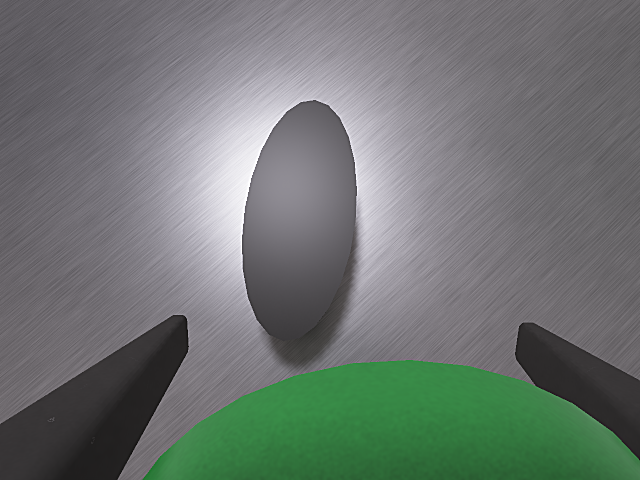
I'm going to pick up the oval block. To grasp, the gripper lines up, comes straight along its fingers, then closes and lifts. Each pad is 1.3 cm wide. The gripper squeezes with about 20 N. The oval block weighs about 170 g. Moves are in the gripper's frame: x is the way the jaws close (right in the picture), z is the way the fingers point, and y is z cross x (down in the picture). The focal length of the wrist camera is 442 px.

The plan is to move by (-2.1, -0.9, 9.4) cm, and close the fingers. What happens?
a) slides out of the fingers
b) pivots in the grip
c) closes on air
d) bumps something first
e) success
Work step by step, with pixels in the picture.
Open fingertips: (200, 230) and (397, 234)
Their height above the table: 2.5 cm
Way in: clear.
The fingers overlap it by 1.9 cm from their tips.
Width at the pads: 5.2 cm
Once gripped, the pads press on it head-on.
Weight: about 170 g
Center of mass: (301, 223)
The pads can hold that.
Answer: e

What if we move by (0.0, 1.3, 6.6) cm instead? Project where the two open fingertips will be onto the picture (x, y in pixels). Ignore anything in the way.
(232, 292) and (451, 297)

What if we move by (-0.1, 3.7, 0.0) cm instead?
(189, 437) and (497, 444)
